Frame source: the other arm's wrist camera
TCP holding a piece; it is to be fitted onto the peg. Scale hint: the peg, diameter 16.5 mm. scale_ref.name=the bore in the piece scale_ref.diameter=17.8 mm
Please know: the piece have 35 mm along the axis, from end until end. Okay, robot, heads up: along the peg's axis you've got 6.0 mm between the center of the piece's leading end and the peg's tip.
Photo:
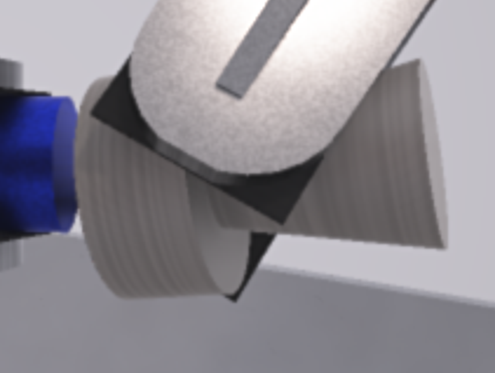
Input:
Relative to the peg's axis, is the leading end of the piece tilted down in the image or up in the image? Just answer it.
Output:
Down
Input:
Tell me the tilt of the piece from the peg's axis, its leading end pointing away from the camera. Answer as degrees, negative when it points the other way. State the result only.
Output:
+11
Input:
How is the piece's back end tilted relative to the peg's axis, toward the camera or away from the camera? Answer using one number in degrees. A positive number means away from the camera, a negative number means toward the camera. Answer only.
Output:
-11
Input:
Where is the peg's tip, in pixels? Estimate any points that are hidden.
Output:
x=67, y=164
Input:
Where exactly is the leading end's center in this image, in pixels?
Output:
x=117, y=187
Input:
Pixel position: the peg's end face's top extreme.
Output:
x=68, y=96
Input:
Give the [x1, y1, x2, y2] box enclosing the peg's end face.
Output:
[52, 96, 81, 232]
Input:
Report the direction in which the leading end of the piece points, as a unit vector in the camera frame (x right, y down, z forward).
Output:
[-0.88, 0.12, 0.46]
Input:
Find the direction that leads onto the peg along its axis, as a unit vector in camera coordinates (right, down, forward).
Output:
[-0.95, 0.00, 0.30]
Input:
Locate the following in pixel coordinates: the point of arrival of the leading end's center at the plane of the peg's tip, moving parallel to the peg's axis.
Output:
x=66, y=186
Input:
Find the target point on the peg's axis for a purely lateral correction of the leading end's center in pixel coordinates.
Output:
x=117, y=164
